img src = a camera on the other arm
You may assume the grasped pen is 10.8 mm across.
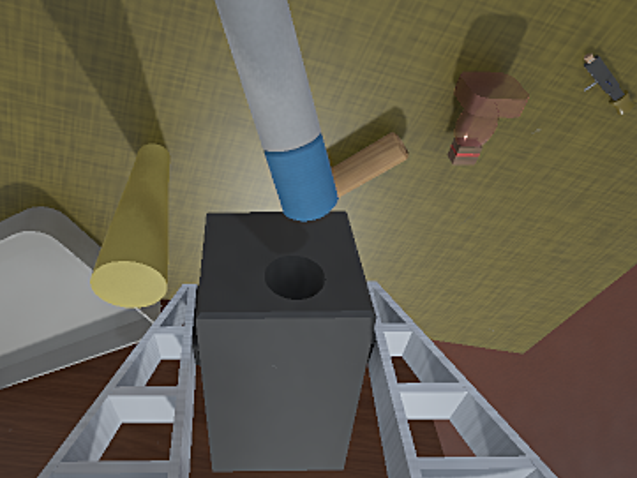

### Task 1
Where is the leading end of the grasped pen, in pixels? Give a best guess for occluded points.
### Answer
(311, 207)

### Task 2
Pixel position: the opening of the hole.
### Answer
(294, 276)

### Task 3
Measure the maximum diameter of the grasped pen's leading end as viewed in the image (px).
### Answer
46 px

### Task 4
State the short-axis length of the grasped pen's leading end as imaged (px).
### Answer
23 px

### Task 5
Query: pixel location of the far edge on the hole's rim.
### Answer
(296, 255)

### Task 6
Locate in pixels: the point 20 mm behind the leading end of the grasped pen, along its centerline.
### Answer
(283, 111)

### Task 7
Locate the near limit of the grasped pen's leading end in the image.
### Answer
(310, 220)

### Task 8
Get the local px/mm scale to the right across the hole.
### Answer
4.8

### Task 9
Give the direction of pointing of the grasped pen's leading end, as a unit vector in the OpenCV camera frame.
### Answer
[0.30, 0.85, 0.43]

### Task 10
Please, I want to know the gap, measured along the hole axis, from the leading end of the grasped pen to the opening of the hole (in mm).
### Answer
17.7 mm

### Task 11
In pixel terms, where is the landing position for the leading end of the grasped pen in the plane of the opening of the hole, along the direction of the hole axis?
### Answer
(306, 273)

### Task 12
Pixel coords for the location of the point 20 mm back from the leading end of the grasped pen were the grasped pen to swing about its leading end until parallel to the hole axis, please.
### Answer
(319, 113)

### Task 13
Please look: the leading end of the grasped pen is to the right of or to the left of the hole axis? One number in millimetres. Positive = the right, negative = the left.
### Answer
+2.4

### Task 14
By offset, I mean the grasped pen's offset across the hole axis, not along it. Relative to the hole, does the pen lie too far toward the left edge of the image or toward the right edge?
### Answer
It lies too far toward the right edge.

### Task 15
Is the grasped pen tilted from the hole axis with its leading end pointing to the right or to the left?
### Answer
right

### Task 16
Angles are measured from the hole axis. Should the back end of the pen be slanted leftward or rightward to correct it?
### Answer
It should be slanted rightward.

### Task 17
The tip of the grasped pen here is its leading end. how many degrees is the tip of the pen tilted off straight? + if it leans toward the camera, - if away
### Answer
+5.9°

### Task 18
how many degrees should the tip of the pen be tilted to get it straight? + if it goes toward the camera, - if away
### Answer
-5.9°

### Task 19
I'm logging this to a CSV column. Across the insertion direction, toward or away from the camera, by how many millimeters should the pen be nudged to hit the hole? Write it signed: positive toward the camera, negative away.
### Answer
1.1
